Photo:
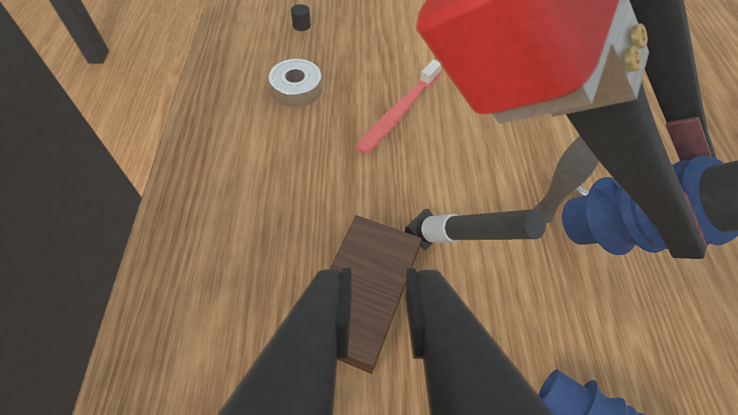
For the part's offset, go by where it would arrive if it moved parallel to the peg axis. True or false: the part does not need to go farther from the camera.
True

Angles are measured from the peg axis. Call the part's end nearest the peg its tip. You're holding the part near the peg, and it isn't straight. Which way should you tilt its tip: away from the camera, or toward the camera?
toward

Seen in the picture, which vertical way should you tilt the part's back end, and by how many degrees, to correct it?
Down, 5°
